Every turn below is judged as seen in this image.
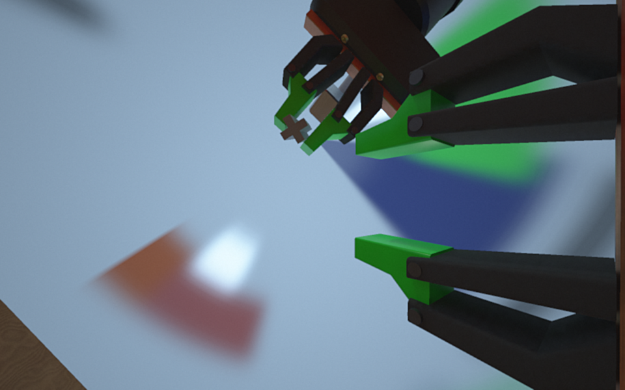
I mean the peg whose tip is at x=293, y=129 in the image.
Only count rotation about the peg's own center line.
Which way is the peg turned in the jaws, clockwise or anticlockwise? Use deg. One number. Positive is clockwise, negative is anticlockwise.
17
